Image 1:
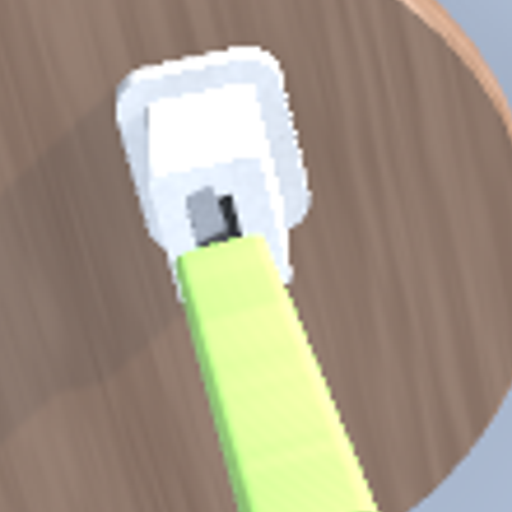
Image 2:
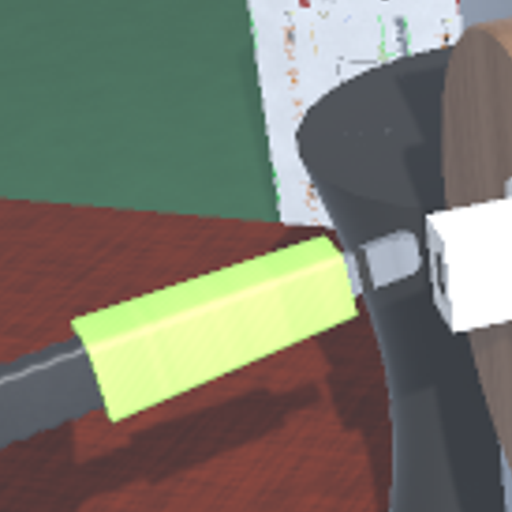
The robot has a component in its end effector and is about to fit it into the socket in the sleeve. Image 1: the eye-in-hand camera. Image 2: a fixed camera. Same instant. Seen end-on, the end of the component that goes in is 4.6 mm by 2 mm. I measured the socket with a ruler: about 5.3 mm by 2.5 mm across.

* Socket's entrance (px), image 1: (220, 231)
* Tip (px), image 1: (201, 209)
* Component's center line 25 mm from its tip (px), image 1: (284, 456)
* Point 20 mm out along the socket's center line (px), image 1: (236, 407)
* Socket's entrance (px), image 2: (439, 273)
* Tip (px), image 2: (415, 246)
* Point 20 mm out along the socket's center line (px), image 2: (254, 313)
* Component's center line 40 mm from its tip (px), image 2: (52, 386)
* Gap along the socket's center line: 2.2 mm
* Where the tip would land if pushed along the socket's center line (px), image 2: (435, 242)
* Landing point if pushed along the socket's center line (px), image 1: (200, 191)
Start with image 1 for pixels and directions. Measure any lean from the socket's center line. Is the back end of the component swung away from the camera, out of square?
Yes
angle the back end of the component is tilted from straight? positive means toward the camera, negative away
-5°
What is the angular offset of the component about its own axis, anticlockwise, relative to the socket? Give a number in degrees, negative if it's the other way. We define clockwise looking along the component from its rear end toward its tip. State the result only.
-2
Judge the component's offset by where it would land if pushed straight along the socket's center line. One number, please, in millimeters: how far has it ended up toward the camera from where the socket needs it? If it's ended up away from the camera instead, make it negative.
+3.2 mm
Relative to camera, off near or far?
Near
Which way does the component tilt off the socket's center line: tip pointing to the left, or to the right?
Left
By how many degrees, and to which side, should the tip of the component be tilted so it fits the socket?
8° to the right
